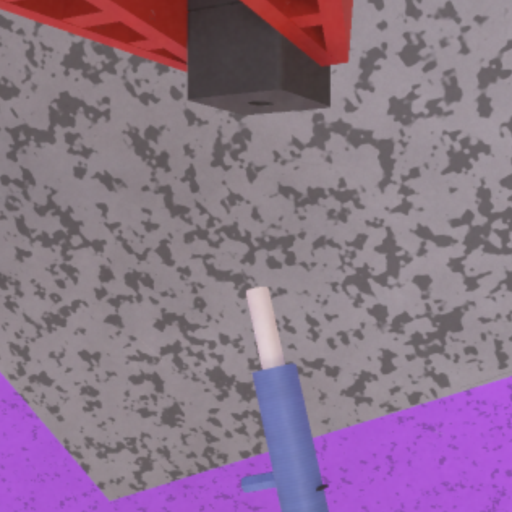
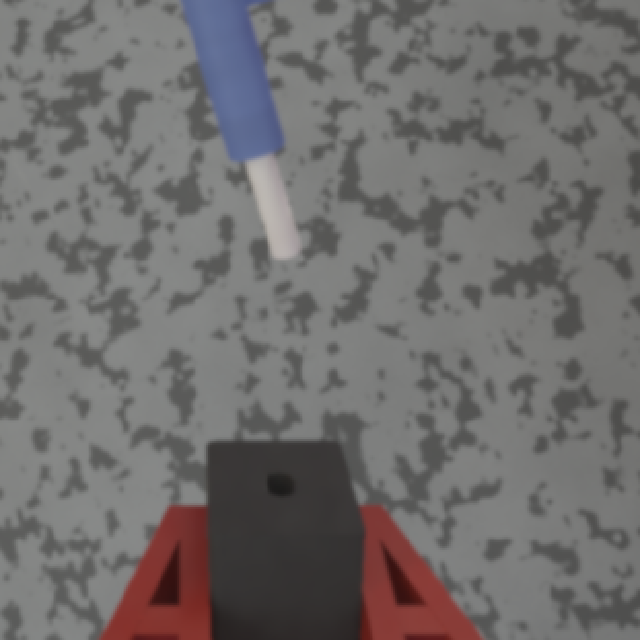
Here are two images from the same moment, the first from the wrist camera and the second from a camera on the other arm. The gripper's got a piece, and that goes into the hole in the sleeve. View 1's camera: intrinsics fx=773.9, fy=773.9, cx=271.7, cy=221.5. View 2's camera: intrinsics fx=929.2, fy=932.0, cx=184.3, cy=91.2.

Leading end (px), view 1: (256, 289)
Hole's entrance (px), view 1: (261, 103)
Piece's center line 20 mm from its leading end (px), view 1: (284, 415)
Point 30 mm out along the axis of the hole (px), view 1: (261, 288)
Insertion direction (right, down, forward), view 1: [0.00, -1.00, 0.02]
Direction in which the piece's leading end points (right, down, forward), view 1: [-0.21, -0.95, 0.22]
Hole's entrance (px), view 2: (280, 483)
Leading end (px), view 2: (286, 249)
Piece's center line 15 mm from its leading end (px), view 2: (250, 127)
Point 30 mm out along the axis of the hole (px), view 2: (285, 245)
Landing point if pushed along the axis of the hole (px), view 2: (281, 491)
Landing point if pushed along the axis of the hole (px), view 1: (256, 102)
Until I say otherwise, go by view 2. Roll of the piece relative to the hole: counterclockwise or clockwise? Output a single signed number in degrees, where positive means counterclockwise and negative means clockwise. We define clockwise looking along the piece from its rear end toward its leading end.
-4
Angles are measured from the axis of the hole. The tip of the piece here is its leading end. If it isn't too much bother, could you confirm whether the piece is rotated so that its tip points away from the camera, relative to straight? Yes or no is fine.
Yes
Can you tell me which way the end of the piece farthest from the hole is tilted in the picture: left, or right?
Left
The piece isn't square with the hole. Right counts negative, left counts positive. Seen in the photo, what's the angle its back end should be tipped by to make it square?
-16°
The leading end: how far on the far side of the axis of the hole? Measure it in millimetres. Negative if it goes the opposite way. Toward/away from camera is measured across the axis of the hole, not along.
-1.4
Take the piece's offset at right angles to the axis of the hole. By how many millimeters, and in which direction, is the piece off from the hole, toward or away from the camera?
1.4 mm toward the camera
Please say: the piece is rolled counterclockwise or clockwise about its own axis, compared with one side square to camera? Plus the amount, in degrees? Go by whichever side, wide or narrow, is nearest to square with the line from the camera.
4° clockwise
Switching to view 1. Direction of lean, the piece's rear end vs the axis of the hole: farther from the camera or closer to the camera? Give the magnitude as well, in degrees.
12° closer
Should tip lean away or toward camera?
toward
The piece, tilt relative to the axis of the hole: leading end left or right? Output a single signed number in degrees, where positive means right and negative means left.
-12
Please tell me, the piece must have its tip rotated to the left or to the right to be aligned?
To the right.
